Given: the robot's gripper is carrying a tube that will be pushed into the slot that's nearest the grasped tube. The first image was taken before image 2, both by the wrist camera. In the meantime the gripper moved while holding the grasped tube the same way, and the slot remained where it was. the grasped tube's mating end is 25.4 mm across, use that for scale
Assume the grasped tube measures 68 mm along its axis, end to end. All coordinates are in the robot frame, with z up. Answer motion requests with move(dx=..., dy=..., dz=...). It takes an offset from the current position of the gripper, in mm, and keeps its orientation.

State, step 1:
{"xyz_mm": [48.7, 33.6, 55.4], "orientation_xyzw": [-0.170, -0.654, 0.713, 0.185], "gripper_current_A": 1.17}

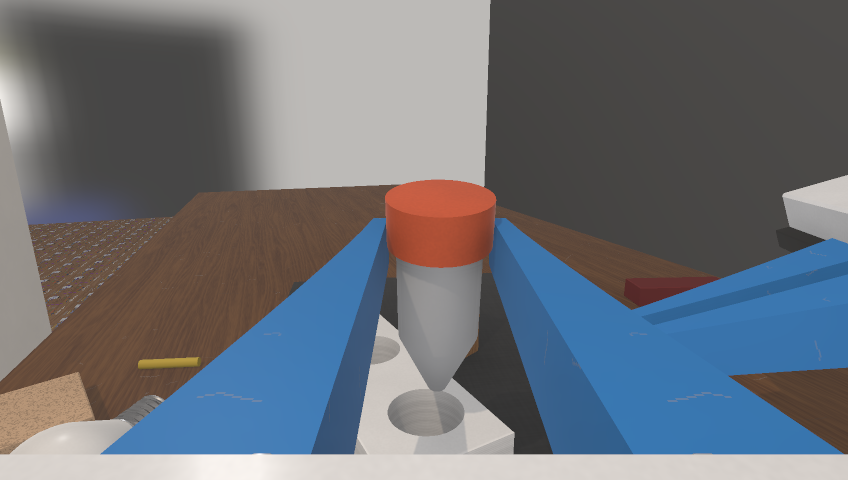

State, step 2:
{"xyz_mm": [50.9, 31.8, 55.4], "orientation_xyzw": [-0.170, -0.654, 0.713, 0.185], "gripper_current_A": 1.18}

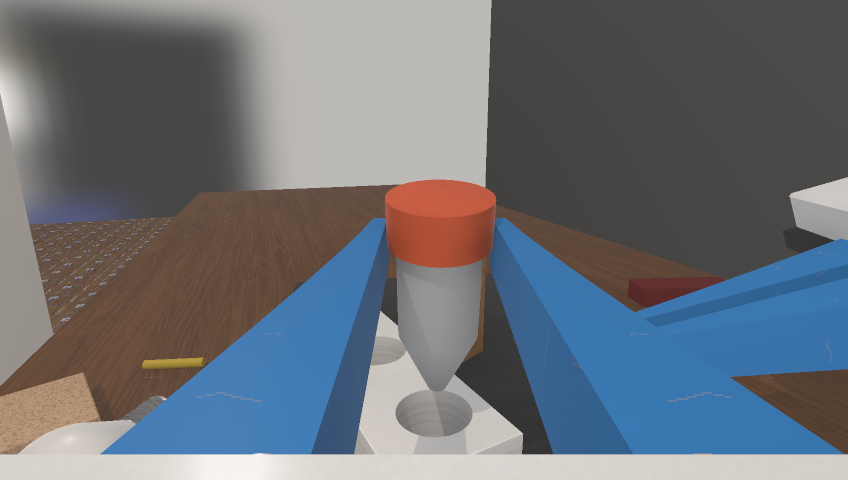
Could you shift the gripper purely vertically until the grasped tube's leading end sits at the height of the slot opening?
move(dx=0.0, dy=0.0, dz=-11.1)
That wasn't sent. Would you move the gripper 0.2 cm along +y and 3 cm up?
move(dx=0.0, dy=2.0, dz=30.0)
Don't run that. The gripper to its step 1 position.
move(dx=-2.2, dy=1.8, dz=0.0)
